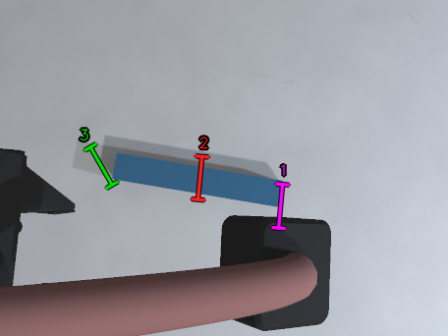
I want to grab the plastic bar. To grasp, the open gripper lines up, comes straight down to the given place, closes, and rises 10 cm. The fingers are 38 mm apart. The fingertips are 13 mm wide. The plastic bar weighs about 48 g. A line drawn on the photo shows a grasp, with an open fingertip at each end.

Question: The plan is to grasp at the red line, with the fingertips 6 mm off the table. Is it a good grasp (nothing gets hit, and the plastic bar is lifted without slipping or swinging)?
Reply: Yes
